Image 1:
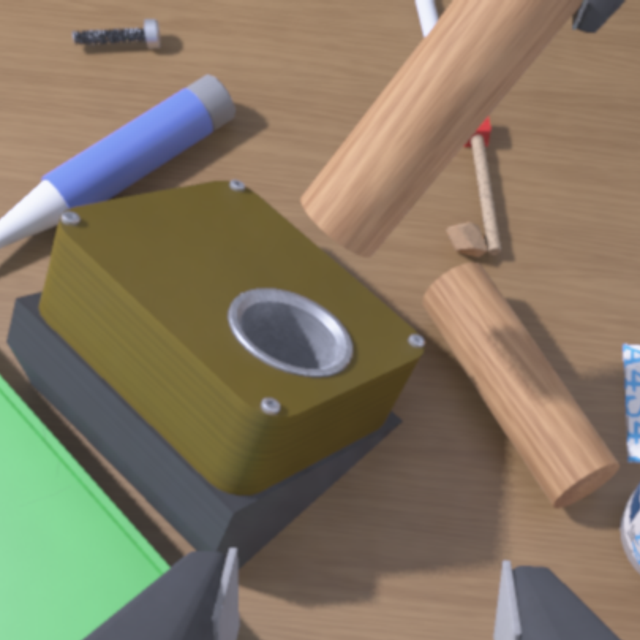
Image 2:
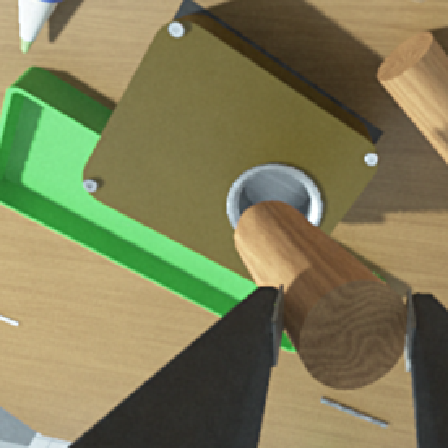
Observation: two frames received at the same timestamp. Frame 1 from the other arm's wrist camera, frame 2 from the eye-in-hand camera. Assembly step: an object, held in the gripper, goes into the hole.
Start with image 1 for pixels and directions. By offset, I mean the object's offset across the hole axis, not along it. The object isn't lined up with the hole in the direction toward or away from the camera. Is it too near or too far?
Too far
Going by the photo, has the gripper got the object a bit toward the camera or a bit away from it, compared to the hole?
A bit away from the camera, 4.8 mm.
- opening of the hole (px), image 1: [292, 329]
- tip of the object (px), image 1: [337, 226]
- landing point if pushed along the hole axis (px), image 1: [295, 321]
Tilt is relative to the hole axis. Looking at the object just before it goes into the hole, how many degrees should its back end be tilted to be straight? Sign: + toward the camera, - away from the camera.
+11°
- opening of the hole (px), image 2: [275, 208]
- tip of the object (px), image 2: [271, 235]
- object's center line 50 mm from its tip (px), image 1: [449, 86]
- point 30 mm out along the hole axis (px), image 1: [327, 251]
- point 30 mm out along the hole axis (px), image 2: [272, 239]
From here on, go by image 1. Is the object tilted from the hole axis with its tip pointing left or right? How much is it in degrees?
left, 14°
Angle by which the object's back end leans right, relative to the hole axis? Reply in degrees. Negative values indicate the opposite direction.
14
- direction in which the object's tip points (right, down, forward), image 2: [-0.37, -0.25, 0.90]
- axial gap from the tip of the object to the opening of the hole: 36.1 mm
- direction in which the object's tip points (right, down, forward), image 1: [-0.64, 0.67, 0.39]
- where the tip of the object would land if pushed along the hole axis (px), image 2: [275, 198]
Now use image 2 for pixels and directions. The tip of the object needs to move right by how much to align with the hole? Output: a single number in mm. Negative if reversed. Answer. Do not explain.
0.5
